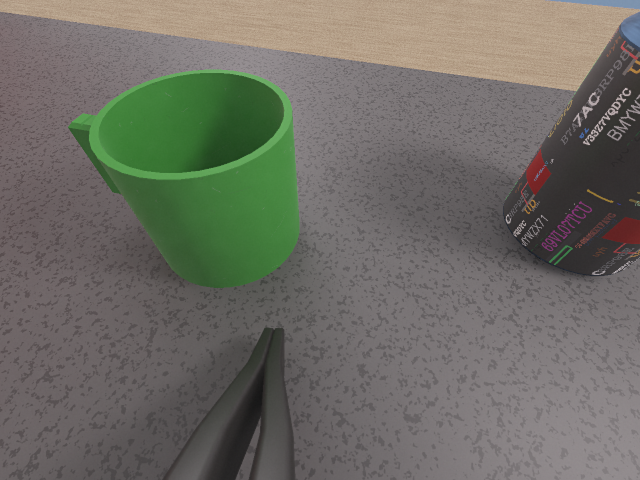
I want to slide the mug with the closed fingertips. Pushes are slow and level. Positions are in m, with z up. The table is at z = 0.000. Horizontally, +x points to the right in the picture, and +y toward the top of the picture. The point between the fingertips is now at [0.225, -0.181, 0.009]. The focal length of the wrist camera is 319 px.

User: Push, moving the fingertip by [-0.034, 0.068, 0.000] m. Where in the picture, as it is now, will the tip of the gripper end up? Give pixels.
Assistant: [225, 232]

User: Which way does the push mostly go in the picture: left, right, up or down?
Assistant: up

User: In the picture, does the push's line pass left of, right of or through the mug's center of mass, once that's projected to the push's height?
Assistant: Through it

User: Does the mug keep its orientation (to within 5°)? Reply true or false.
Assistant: true

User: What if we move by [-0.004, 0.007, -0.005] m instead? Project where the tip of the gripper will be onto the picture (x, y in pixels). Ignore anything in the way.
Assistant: [268, 337]
